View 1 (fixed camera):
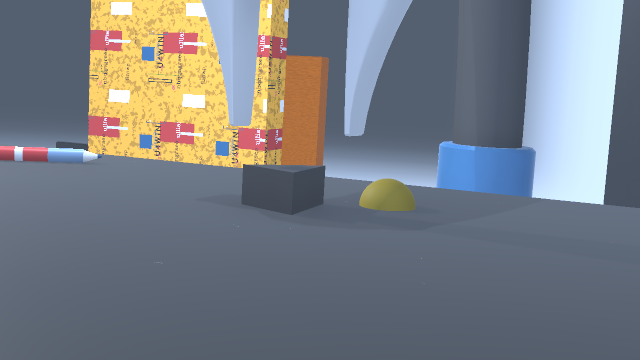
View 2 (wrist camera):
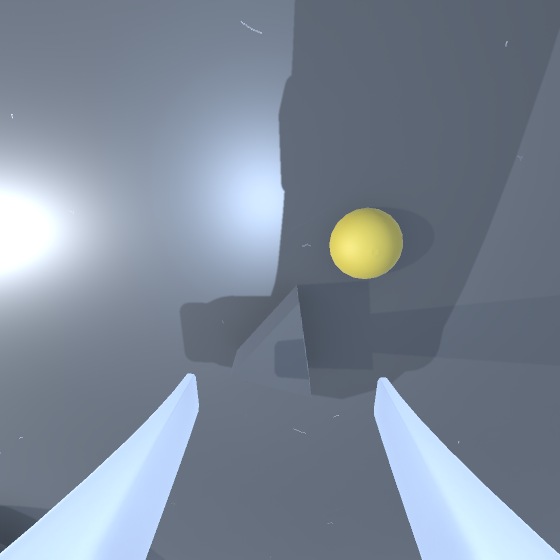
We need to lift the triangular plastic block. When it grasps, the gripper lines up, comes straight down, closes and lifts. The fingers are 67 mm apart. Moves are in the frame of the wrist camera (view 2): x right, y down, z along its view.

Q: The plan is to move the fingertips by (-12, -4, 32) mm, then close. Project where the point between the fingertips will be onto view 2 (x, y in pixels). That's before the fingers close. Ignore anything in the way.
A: (260, 358)

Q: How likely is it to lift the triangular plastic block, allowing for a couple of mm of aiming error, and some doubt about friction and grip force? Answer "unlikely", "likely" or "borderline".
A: likely
